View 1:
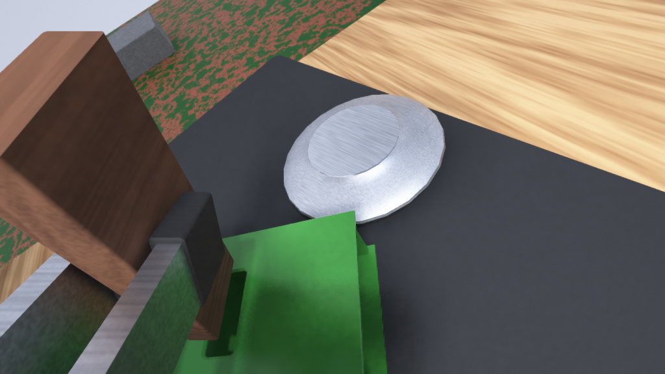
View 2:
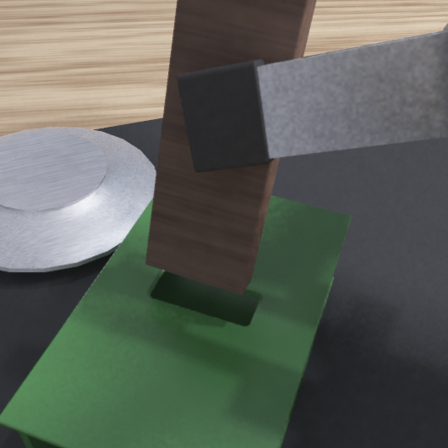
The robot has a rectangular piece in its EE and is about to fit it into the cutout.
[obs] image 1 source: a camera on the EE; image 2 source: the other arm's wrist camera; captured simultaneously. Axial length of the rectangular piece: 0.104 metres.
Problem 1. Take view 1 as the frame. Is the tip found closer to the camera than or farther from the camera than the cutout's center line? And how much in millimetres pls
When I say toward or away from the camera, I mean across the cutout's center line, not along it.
1 mm farther

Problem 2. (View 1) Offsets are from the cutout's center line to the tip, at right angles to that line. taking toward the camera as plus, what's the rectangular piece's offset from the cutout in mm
-1 mm

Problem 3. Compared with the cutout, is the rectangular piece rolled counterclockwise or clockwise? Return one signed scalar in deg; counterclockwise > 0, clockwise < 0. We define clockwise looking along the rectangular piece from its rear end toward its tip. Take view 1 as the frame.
-0.5

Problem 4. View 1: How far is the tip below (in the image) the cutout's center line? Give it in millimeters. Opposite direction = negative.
-2

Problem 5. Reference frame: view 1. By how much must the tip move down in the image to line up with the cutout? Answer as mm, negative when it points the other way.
2

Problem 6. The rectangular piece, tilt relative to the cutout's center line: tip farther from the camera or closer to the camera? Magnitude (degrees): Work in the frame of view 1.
19.3° farther

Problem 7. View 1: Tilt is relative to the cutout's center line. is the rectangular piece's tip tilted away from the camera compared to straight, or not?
yes

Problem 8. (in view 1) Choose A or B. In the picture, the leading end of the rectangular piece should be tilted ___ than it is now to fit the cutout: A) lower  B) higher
B

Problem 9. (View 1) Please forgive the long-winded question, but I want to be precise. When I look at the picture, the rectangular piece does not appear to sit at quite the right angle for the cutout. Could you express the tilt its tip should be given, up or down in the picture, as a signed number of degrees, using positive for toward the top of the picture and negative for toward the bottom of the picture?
+8.3°
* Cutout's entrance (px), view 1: (225, 310)
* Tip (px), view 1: (212, 296)
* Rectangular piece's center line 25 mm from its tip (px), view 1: (192, 273)
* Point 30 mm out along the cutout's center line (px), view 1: (176, 286)
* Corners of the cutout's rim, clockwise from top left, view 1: (220, 273), (246, 269), (231, 354), (202, 357)
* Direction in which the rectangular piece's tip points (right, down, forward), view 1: [0.00, 0.60, 0.80]
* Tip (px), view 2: (198, 272)
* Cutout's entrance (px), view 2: (205, 295)
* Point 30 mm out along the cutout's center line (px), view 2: (207, 229)
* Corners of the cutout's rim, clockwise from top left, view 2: (164, 267), (261, 295), (248, 326), (148, 295)
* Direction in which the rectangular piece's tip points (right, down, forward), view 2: [-0.17, 0.85, 0.50]
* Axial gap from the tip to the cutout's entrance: 10 mm
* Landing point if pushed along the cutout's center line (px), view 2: (198, 292)
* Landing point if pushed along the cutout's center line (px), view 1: (227, 304)

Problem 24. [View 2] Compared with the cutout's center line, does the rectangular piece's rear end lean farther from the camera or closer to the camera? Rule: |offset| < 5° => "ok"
Farther
